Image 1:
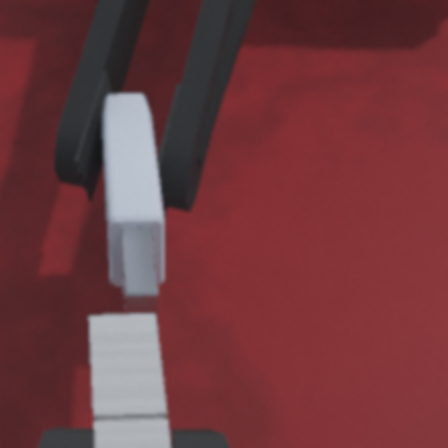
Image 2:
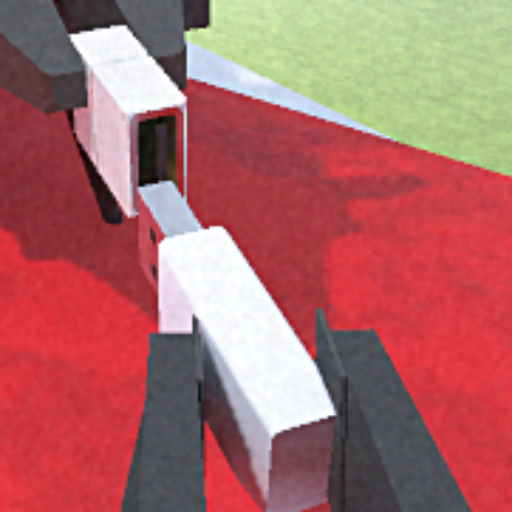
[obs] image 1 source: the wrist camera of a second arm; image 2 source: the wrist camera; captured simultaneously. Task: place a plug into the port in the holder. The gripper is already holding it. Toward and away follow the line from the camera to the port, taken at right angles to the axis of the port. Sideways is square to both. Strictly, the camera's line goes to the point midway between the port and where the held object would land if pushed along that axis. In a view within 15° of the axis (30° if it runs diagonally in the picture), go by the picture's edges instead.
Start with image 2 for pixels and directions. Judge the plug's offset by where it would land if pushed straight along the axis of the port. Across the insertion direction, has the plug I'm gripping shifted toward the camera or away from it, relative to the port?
It has shifted away from the camera.
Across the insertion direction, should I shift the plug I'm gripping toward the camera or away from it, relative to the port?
I should shift it toward the camera.
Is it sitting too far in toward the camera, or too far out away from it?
Too far out away from it
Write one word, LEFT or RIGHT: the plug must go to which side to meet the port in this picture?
RIGHT
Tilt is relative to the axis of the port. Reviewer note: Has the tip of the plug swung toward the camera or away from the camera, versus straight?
The tip has swung 2° toward the camera.
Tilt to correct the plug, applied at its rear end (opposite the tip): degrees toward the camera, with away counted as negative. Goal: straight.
2°
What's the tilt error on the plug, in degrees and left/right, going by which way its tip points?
2° right
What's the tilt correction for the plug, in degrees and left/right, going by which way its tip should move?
2° left
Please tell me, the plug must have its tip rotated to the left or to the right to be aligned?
To the left.
